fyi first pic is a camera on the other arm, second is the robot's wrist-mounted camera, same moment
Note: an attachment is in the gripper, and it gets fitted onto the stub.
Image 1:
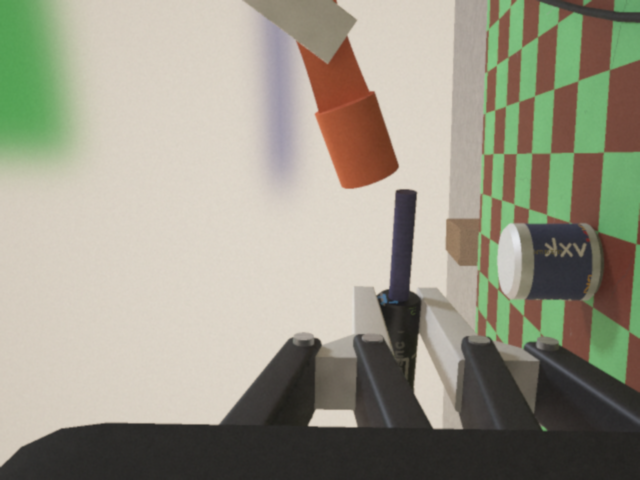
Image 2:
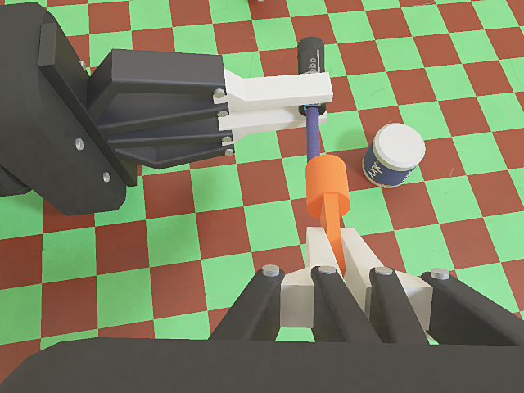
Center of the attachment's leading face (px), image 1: (370, 176)
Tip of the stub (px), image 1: (406, 191)
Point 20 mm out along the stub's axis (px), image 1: (411, 117)
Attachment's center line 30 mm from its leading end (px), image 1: (333, 71)
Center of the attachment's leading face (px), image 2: (325, 168)
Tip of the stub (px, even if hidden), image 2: (313, 171)
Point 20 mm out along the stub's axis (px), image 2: (314, 213)
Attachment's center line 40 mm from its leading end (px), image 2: (332, 244)
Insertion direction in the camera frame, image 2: [0.02, -0.93, 0.37]
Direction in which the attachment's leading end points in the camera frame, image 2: [0.03, -0.73, 0.68]
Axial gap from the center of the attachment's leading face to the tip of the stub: 3 mm
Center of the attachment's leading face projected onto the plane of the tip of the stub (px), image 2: (325, 162)
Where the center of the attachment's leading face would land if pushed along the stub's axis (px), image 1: (369, 187)

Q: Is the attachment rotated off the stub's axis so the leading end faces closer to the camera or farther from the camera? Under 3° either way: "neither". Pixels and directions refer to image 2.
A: Farther

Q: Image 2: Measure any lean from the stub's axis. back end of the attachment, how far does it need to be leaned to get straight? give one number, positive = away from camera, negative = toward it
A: +21°

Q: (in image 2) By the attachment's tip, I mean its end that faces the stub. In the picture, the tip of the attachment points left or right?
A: left

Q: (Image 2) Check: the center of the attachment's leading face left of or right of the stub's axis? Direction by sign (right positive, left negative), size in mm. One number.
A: +5

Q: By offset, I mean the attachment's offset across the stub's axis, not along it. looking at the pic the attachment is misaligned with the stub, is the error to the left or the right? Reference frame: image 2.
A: to the right

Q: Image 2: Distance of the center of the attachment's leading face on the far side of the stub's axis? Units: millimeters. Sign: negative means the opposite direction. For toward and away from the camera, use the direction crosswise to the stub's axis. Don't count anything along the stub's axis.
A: -9

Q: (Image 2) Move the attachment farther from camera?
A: Yes

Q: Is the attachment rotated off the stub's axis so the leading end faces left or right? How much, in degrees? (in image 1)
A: Right, 21°

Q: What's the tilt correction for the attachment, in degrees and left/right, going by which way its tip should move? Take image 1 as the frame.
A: 21° left

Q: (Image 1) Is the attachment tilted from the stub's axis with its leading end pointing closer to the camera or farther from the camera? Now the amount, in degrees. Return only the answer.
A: Farther, 3°

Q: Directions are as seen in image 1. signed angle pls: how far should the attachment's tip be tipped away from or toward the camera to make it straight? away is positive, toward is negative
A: -3°
